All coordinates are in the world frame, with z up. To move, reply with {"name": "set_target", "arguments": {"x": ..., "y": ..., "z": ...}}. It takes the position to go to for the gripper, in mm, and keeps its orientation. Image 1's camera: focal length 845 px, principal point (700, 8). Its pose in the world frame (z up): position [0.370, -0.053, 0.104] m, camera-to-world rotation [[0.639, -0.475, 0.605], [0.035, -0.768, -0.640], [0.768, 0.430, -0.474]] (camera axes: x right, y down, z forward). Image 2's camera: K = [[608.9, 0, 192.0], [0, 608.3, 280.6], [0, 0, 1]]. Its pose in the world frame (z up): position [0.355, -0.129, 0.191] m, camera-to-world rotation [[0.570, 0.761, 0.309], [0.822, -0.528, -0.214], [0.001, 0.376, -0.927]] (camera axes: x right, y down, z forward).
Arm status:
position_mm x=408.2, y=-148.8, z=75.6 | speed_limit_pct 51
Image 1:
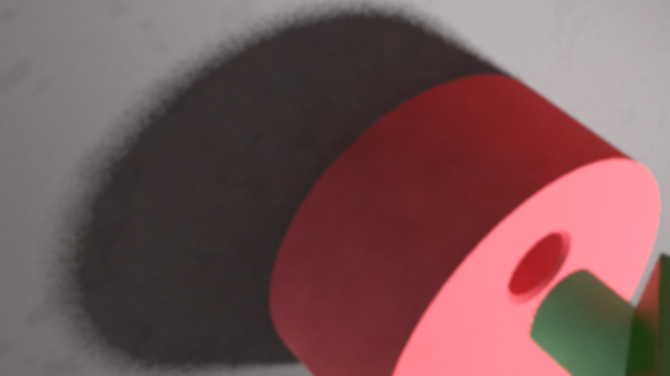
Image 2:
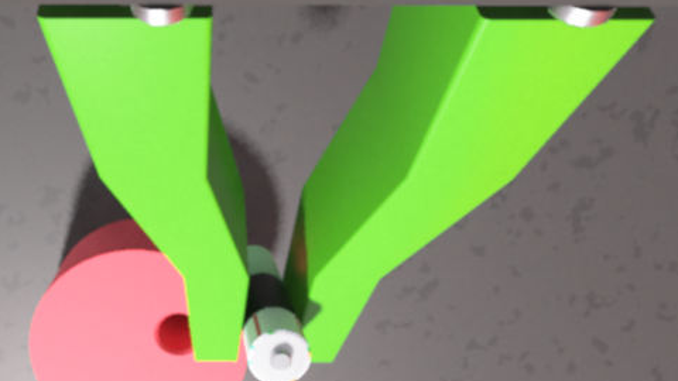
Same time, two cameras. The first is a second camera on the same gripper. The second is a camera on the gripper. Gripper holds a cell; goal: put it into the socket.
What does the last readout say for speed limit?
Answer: 51%
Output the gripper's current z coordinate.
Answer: 75.6
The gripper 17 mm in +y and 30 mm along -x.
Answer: {"name": "set_target", "arguments": {"x": 378.2, "y": -131.8, "z": 75.6}}
